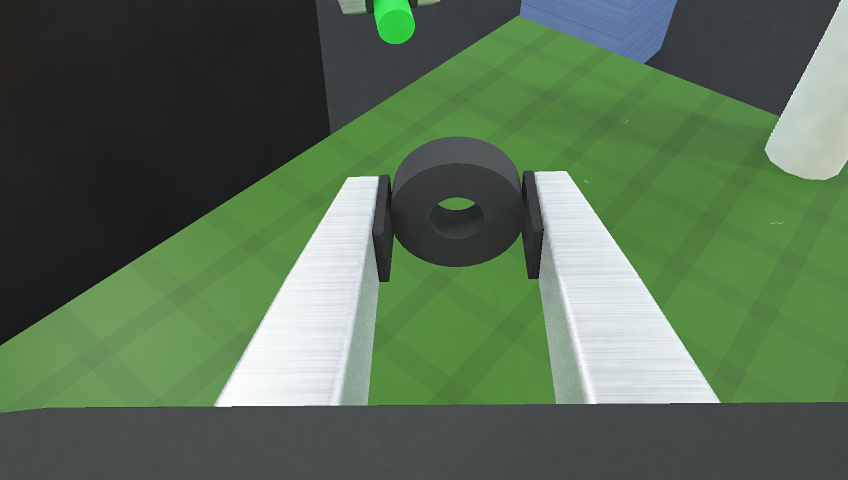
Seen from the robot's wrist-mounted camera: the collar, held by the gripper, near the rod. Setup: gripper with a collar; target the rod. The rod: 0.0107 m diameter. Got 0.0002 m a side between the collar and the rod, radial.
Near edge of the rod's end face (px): [391, 10]
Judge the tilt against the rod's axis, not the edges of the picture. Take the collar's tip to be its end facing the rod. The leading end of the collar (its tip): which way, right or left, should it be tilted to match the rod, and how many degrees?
Left, 9°
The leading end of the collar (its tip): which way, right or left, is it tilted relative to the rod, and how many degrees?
Right, 9°
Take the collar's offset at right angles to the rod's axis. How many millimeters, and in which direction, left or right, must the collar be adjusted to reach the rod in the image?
3.3 mm, left
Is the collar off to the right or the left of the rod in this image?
The right
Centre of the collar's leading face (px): [456, 190]
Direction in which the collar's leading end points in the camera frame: [0.03, -0.67, 0.74]
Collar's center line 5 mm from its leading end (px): [456, 204]
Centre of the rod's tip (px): [396, 27]
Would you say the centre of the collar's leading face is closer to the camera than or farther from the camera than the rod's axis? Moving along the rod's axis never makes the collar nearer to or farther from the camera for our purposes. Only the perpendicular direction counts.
Farther
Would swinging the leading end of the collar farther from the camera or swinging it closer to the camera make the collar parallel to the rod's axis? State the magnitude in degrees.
Closer, 10 degrees
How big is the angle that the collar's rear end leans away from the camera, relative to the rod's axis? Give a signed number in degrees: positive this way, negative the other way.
-10
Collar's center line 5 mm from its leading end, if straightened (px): [461, 206]
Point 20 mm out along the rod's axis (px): [407, 66]
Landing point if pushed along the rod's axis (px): [409, 30]
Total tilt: 13 degrees
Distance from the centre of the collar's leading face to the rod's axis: 3.9 mm
